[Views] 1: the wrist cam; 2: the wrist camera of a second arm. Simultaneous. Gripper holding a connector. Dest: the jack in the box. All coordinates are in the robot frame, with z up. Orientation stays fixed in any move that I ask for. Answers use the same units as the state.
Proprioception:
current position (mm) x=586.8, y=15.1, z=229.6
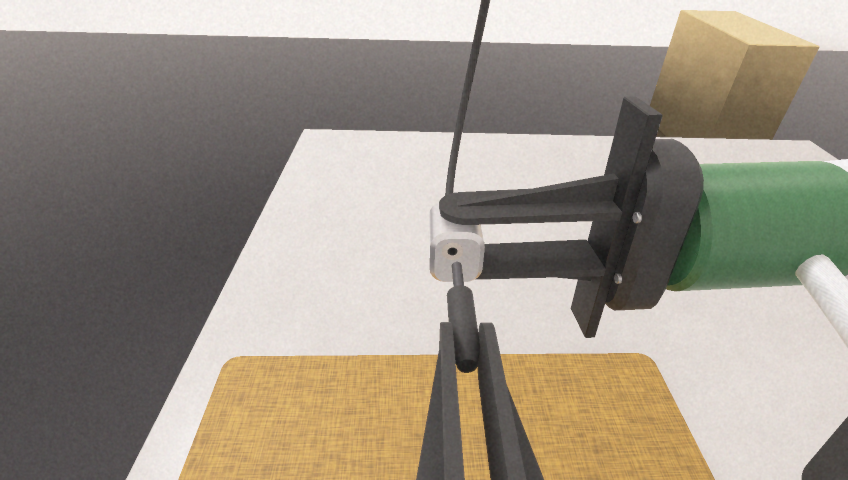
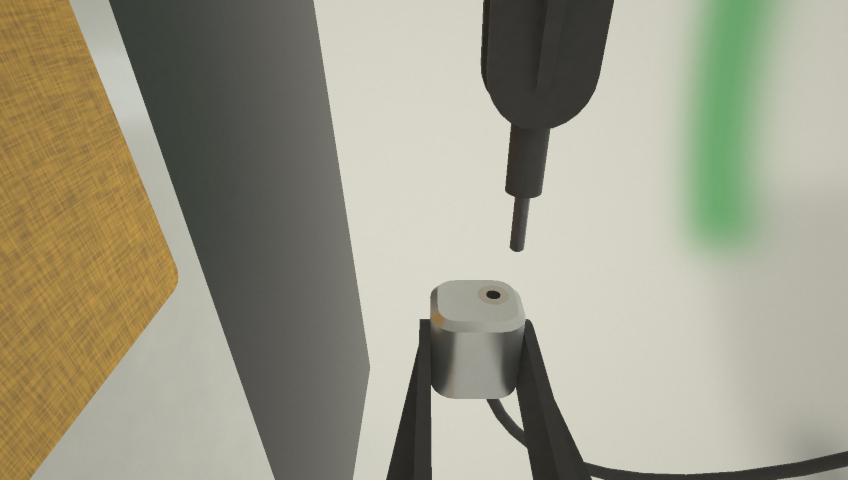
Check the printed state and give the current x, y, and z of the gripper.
x=586.8, y=15.1, z=229.6
